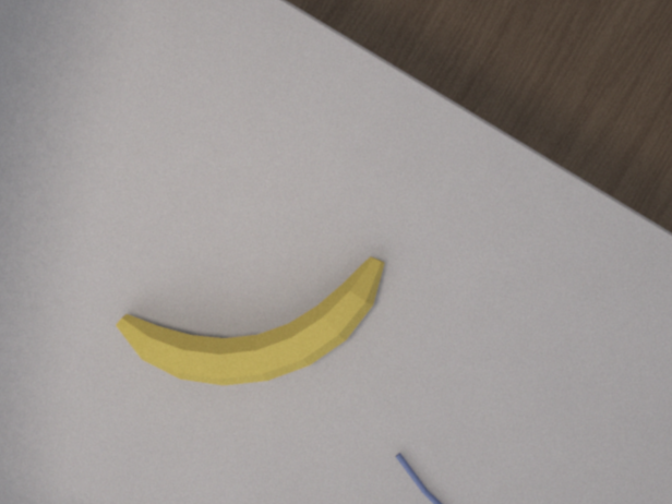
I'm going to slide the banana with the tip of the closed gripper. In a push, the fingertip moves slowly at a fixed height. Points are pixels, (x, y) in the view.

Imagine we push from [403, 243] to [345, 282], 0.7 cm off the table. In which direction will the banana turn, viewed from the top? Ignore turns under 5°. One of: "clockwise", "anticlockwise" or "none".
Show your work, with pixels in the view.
In the view, it goes mostly left.
The center of mass is at [259, 341].
The push's line passes through the center of mass.
Pushing left, through the center of mass, slides it with almost no turn.
Answer: none
